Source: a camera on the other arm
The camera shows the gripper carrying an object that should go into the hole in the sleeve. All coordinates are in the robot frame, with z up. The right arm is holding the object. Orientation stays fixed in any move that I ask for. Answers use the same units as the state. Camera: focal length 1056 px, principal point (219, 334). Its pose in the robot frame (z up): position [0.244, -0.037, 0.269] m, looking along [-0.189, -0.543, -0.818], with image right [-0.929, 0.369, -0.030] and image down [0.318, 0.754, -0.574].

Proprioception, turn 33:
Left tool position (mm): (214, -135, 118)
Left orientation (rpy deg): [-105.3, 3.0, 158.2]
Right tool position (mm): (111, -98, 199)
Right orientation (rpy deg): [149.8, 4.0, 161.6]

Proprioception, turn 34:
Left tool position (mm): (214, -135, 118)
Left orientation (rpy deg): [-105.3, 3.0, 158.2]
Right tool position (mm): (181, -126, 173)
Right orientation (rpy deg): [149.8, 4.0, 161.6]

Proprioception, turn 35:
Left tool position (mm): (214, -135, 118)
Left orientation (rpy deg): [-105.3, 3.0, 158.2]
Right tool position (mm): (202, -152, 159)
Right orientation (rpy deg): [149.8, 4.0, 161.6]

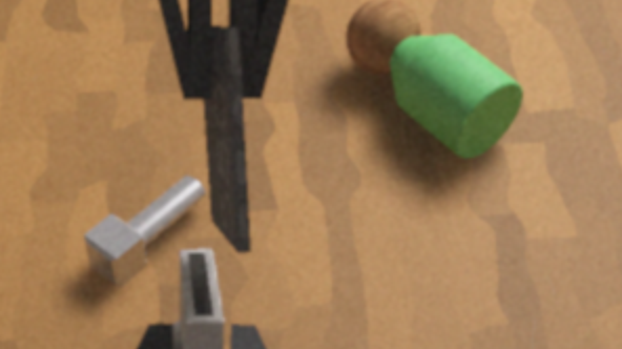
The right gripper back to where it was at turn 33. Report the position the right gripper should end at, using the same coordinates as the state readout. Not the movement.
(111, -98, 199)
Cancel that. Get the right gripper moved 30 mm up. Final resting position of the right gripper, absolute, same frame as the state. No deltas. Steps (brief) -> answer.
Now at (202, -152, 159)
Move by (0, 0, 30)
x: 202 + 0 = 202
y: -152 + 0 = -152
z: 159 + 30 = 189
Answer: (202, -152, 189)
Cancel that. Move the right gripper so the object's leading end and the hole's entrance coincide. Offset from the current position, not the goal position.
(6, 3, -6)
